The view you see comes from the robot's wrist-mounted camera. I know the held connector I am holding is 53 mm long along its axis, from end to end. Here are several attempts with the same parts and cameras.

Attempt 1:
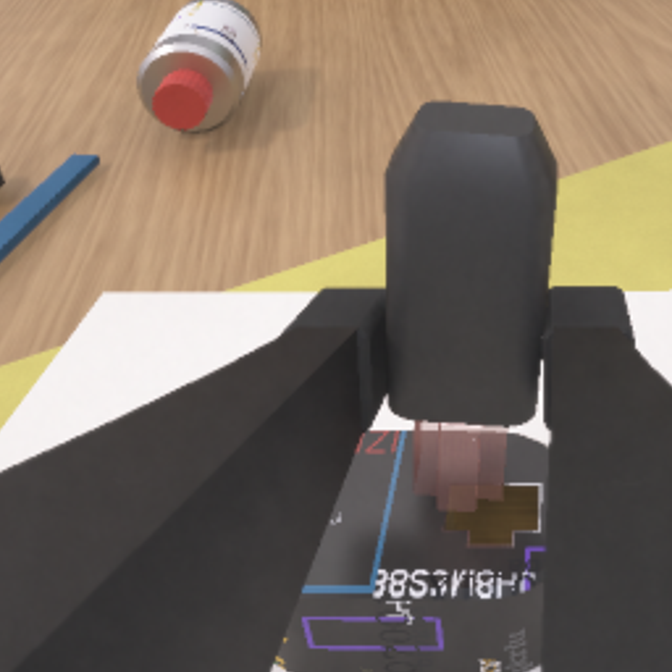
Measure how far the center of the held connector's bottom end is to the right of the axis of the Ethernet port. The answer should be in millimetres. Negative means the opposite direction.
-4.1

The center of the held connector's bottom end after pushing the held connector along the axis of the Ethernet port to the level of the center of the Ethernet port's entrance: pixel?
(461, 486)

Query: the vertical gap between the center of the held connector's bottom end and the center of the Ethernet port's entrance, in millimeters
1.6 mm

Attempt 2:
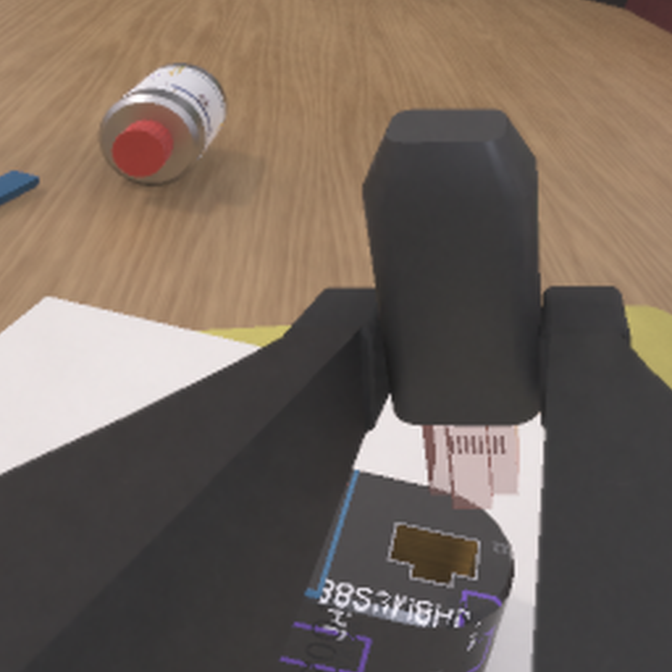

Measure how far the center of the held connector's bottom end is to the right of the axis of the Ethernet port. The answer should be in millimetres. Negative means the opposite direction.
2.5

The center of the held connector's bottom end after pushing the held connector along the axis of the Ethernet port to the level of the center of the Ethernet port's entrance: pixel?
(450, 562)

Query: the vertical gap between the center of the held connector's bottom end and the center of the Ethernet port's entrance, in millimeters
14.7 mm
